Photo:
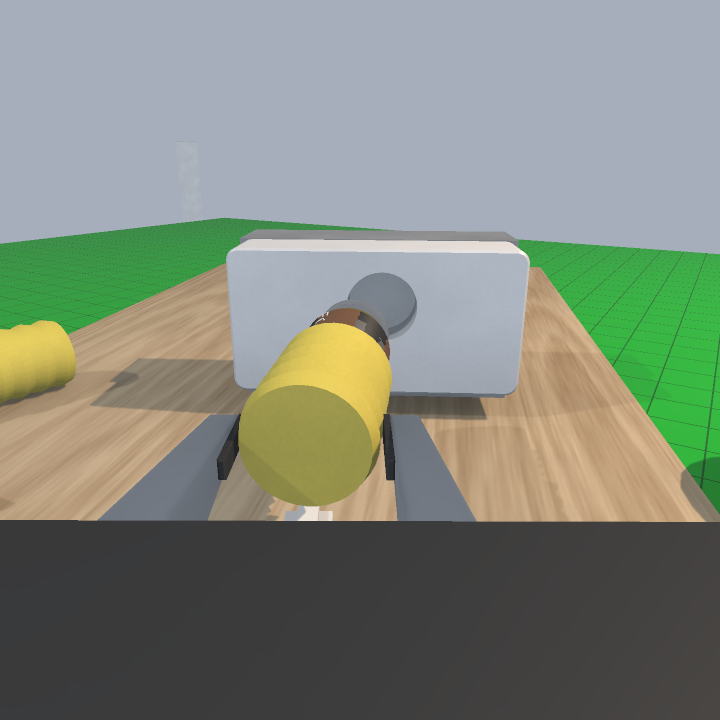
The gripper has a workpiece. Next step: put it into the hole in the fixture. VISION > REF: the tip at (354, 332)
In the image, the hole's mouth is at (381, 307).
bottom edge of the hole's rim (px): (381, 341)
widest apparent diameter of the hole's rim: 71 px
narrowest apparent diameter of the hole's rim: 68 px
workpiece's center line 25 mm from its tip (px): (342, 360)
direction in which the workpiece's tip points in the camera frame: [0.12, -0.34, 0.93]
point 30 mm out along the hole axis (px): (380, 331)
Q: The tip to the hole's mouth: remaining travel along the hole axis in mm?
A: Hard to tell when looking along the axis: about 16 to 38 mm. A side view would settle it.
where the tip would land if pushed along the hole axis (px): (358, 311)
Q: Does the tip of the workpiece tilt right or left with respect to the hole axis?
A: right
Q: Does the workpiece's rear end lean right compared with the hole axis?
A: no
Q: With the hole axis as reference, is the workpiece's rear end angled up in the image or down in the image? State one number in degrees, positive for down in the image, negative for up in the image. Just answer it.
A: 1
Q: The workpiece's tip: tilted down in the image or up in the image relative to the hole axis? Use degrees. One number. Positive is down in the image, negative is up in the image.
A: -1
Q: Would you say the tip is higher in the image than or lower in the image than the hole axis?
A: lower
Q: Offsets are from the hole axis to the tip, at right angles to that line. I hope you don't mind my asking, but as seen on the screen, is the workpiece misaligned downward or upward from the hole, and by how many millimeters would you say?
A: Downward, 2 mm
